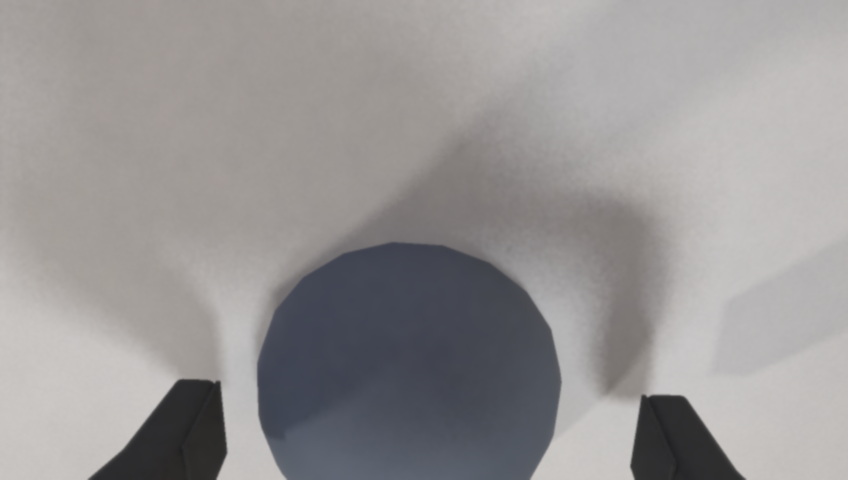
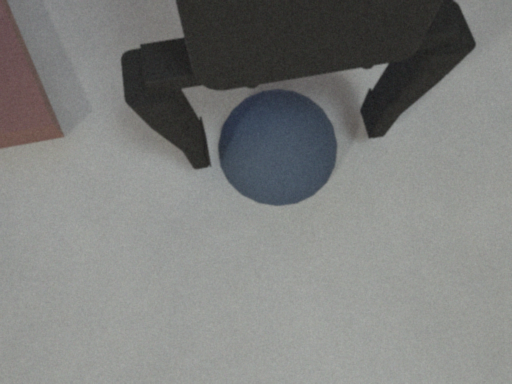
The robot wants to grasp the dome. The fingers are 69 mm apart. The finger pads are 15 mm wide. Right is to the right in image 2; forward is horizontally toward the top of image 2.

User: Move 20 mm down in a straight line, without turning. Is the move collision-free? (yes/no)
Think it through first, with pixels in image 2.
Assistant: Path of the gripper's tip: (287, 137) to (284, 157)
Height above the table: 12 mm to -8 mm
After 13 mm, a finger hits the table at (355, 123).
Answer: no
